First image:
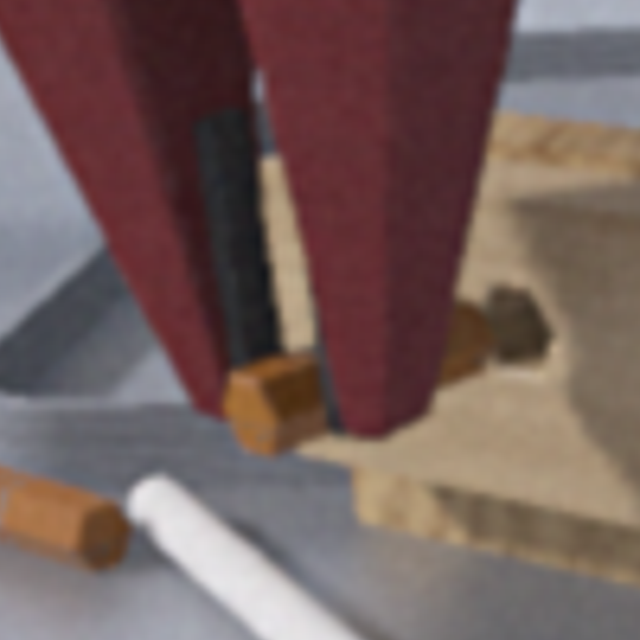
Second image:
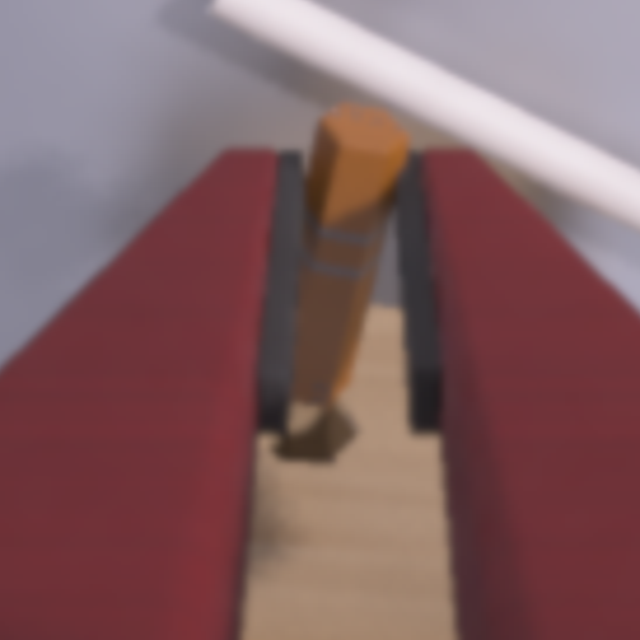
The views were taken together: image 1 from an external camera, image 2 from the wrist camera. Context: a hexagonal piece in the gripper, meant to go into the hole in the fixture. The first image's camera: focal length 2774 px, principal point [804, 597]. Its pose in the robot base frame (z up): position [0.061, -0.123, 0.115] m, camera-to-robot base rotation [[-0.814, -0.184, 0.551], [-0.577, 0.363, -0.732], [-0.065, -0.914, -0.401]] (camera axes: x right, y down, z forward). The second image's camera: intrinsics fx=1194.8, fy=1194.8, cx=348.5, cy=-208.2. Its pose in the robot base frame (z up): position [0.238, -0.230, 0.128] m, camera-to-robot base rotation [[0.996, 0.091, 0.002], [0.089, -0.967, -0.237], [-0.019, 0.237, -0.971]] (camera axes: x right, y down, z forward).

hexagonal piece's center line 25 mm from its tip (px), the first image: [263, 411]
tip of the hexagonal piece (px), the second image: [305, 379]
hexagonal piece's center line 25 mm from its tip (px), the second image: [360, 141]
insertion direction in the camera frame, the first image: [0.58, -0.36, 0.73]
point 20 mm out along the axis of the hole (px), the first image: [375, 394]
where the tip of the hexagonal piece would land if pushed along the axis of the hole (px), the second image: [299, 441]
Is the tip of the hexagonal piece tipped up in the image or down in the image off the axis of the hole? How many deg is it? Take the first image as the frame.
down, 2°
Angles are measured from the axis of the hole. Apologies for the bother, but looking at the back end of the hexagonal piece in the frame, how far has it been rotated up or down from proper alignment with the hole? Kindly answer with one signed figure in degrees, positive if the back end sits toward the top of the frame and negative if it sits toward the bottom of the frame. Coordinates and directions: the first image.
+2°
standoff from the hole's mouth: 6.9 mm
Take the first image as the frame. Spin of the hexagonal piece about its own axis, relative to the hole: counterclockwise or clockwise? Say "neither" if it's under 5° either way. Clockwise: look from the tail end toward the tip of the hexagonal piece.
neither
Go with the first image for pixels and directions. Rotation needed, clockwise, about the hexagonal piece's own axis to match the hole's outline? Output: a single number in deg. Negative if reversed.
+1
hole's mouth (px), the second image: [306, 424]
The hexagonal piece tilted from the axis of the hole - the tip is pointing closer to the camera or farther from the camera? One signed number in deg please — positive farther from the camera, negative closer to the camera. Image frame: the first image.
-6
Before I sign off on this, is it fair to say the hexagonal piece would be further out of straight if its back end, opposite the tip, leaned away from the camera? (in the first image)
Yes
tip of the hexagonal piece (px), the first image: [469, 332]
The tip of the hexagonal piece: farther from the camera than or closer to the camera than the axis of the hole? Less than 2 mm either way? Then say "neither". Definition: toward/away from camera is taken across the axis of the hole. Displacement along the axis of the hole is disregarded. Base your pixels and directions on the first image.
neither
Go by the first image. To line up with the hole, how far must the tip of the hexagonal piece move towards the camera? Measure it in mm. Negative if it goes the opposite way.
-1.4
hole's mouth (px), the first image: [514, 331]
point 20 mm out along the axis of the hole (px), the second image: [323, 242]
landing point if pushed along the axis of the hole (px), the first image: [516, 311]
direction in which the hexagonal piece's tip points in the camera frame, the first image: [0.67, -0.35, 0.66]
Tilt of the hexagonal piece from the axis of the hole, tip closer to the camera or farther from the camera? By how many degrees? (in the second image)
closer, 1°
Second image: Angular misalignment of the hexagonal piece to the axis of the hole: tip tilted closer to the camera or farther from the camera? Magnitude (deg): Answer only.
closer, 1°
